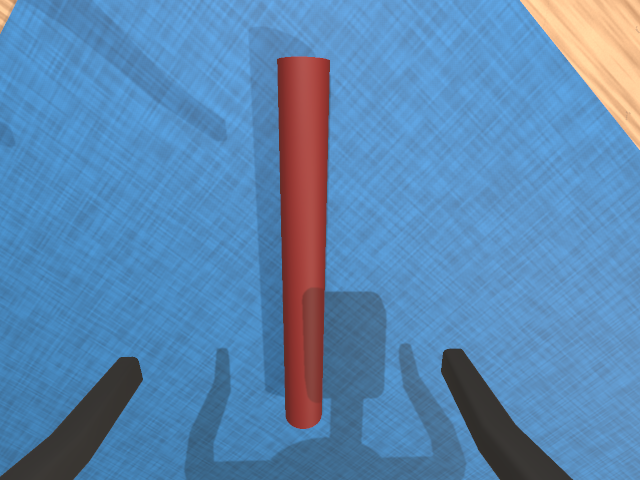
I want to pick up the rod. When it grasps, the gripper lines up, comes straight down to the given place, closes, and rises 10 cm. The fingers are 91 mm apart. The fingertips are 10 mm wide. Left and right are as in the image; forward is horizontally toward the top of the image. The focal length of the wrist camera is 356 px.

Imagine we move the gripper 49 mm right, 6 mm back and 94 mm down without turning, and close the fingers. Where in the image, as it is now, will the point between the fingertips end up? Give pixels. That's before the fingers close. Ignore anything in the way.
[391, 260]

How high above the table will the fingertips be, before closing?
8 mm

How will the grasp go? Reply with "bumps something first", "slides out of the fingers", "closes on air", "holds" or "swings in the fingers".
bumps something first

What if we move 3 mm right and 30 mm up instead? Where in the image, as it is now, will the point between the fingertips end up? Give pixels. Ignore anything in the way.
[296, 457]

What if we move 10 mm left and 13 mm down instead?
[263, 339]
